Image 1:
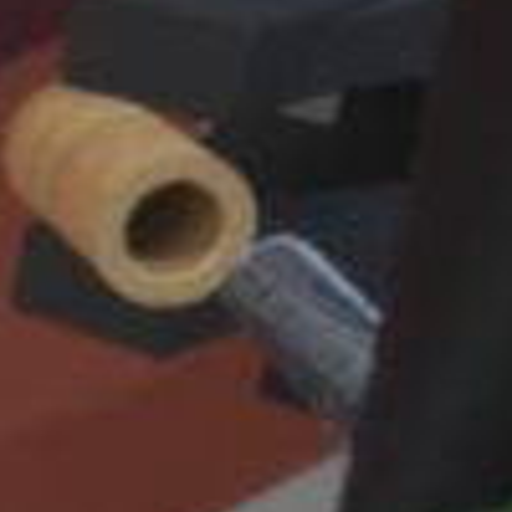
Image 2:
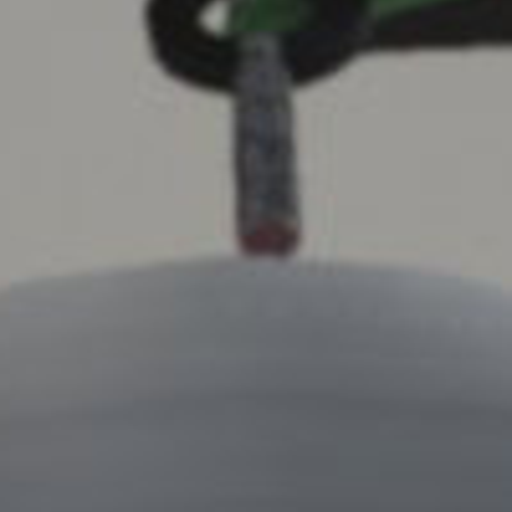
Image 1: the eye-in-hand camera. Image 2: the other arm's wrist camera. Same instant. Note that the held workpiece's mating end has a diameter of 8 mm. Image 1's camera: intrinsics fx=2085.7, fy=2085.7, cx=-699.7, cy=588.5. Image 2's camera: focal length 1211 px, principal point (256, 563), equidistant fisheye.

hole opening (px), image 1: (174, 230)
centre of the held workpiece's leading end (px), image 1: (272, 281)
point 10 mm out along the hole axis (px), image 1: (211, 260)
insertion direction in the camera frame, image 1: [0.07, -0.41, 0.91]
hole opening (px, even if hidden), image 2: (252, 387)
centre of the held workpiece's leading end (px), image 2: (269, 241)
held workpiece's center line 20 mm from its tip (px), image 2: (263, 128)
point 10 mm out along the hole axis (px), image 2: (256, 314)
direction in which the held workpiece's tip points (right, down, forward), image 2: [0.03, 0.89, -0.46]
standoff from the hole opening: 19.8 mm
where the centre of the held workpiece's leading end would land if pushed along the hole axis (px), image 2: (262, 379)
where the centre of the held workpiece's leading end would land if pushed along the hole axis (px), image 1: (194, 220)

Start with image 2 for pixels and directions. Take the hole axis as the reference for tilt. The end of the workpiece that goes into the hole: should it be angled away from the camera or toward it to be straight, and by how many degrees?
Away from the camera, 2°

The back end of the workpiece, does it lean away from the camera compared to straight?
Yes

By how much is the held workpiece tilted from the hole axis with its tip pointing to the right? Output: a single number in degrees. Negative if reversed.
4

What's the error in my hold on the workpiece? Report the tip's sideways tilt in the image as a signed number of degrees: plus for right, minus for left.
4°

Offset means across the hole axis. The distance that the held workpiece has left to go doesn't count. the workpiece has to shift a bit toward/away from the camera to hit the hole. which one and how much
away, 1.5 mm

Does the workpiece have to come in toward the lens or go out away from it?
out

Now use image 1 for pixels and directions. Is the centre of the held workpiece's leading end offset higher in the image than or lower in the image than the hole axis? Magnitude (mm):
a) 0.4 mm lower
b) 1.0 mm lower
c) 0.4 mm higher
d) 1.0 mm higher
d

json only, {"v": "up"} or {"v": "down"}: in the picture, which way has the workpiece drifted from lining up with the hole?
{"v": "up"}

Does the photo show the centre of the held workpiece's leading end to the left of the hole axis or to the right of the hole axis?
right

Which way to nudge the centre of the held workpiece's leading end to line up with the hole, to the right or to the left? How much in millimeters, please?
1.5 mm left
